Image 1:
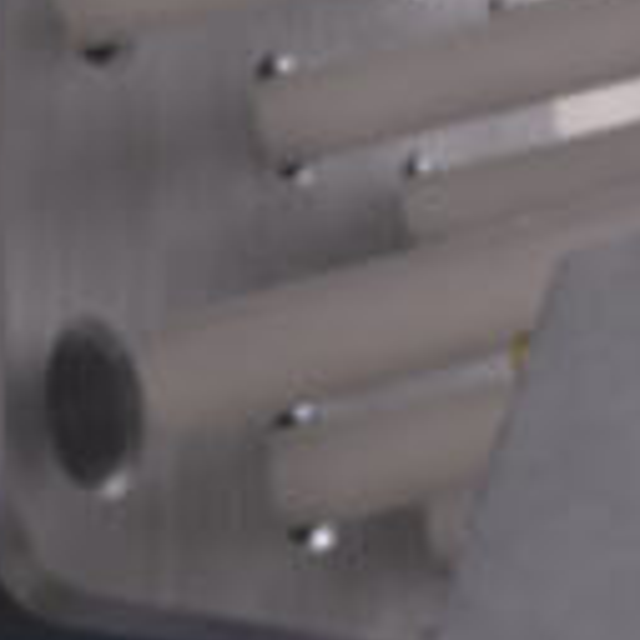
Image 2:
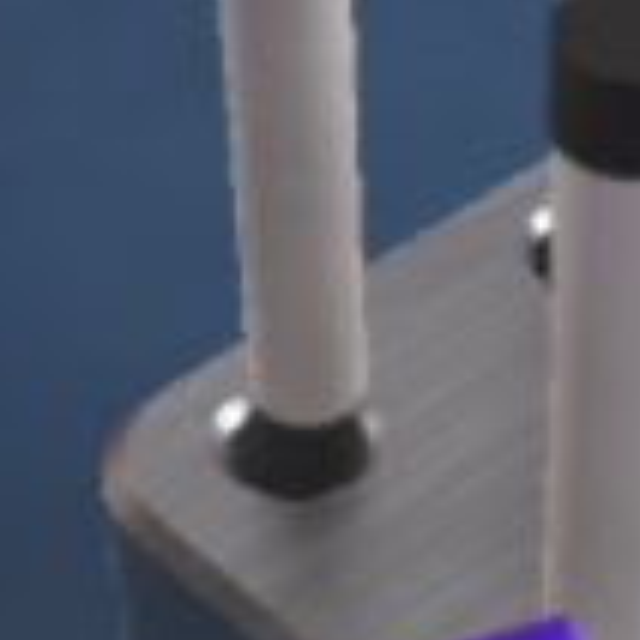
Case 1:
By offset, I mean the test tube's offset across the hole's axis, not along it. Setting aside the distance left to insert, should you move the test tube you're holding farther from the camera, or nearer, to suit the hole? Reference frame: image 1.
Nearer
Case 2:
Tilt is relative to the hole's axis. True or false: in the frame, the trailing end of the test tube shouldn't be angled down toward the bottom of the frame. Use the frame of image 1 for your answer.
False
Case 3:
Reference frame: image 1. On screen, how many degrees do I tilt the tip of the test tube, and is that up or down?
2°, up
